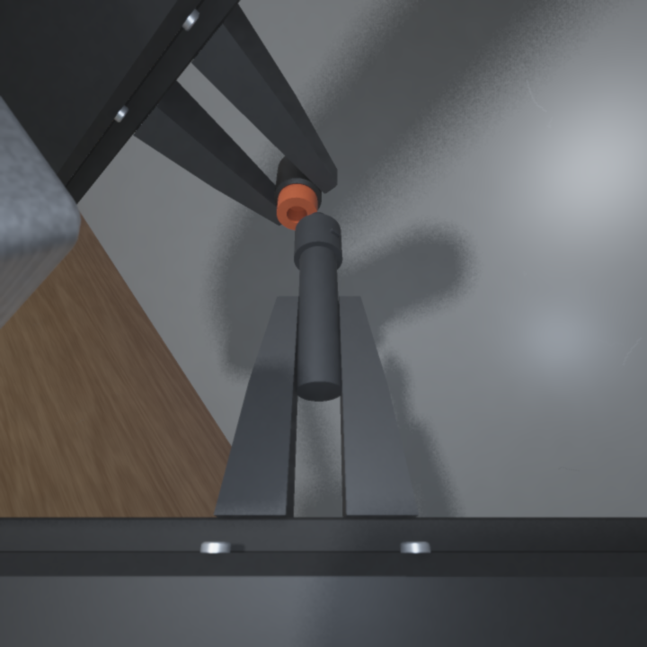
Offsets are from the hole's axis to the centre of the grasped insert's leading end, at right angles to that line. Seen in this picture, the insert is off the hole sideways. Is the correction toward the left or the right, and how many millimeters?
Toward the left, 7 mm
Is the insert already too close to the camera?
Yes
